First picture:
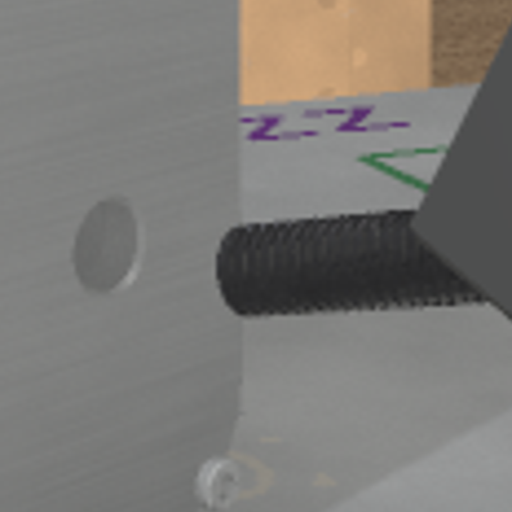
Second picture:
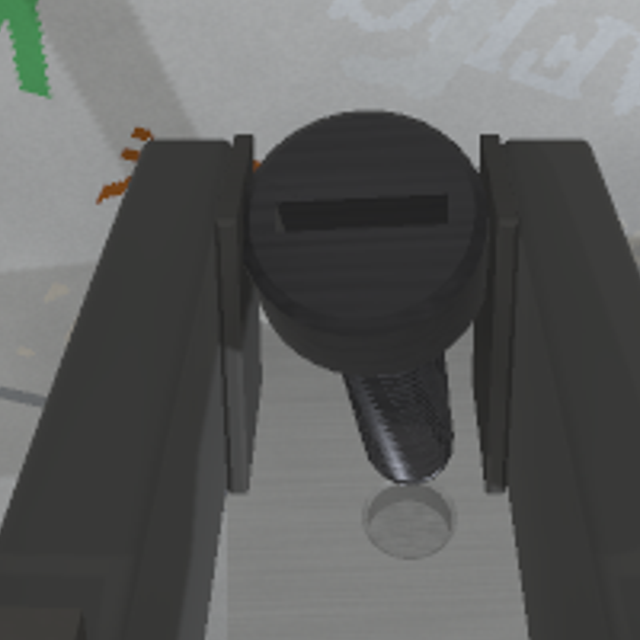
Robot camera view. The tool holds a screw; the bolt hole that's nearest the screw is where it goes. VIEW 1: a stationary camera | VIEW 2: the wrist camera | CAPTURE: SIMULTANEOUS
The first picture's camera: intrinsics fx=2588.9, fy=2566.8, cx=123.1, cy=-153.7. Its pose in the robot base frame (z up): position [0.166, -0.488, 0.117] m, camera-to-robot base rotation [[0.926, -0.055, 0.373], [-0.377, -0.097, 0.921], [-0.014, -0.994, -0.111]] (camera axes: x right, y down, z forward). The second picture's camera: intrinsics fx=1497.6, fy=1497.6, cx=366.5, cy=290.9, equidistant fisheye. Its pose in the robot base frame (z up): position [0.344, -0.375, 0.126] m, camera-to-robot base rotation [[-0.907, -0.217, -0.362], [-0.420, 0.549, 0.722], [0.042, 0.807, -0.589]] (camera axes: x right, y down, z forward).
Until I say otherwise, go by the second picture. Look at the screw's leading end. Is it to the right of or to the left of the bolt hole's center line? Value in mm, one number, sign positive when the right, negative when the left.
-0.4
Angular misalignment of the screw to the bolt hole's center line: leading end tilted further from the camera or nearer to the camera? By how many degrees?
13° further
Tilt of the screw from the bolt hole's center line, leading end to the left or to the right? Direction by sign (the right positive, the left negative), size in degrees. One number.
4
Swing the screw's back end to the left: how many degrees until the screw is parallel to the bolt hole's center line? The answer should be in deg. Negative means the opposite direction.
-4
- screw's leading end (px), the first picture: (242, 271)
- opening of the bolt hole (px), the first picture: (110, 247)
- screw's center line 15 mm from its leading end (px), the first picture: (361, 262)
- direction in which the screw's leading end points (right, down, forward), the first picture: [-0.77, 0.16, 0.61]
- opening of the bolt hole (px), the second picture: (409, 516)
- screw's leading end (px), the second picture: (409, 443)
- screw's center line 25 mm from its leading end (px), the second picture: (393, 365)
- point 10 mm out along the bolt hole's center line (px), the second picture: (411, 476)
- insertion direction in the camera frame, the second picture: [0.00, 0.59, 0.81]
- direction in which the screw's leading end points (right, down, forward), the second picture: [0.09, 0.39, 0.92]
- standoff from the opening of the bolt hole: 18.5 mm
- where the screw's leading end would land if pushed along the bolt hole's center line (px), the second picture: (406, 520)
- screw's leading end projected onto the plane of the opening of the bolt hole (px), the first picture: (113, 241)
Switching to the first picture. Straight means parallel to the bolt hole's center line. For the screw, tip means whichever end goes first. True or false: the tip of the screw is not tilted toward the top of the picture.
True
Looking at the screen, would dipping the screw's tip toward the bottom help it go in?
No
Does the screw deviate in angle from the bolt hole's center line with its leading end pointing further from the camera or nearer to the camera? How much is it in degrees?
1° nearer
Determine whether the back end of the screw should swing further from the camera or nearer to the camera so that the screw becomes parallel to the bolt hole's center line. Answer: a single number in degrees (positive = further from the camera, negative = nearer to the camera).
-1
